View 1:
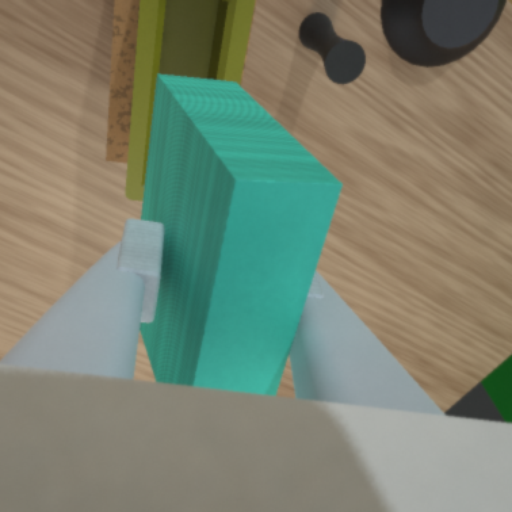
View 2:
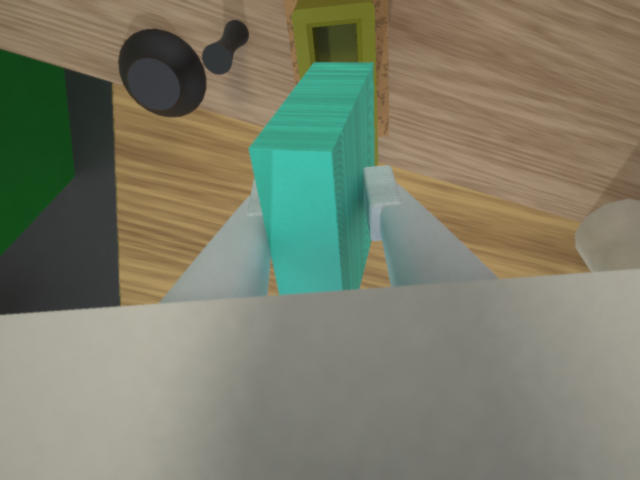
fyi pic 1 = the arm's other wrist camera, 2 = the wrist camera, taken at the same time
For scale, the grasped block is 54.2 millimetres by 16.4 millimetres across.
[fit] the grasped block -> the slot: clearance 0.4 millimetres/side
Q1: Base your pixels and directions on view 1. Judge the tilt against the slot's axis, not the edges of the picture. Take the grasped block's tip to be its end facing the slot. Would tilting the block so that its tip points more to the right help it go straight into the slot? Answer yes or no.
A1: yes
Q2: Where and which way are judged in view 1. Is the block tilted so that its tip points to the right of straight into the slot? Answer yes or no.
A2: no
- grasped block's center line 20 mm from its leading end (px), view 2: [333, 188]
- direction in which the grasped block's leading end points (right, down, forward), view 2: [0.24, -0.63, 0.74]
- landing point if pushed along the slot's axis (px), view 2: [346, 85]
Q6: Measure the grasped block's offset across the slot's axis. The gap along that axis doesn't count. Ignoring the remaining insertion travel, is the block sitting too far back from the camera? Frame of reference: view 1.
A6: Yes.
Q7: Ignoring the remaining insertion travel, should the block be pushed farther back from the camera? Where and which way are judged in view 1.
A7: No.
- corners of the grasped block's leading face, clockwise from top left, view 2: [313, 62], [373, 62], [375, 225], [328, 221]
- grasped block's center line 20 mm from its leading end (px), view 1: [202, 248]
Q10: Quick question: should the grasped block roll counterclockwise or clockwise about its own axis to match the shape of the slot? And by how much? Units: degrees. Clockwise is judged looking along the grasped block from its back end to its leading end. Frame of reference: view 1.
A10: 1.0° counterclockwise
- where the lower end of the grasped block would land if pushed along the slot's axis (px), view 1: [171, 113]
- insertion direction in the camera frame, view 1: [-0.07, -0.61, 0.79]
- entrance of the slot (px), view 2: [339, 97]
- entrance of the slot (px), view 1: [185, 99]
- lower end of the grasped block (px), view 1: [178, 203]
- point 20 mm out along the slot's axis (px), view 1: [188, 123]
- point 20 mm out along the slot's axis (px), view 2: [338, 116]
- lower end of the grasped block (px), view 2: [348, 153]
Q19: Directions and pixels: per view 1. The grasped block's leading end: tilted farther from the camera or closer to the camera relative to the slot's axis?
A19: closer
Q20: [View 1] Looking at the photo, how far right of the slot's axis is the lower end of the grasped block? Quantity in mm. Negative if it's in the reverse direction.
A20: -4.4
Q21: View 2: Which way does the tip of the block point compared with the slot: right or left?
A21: Right
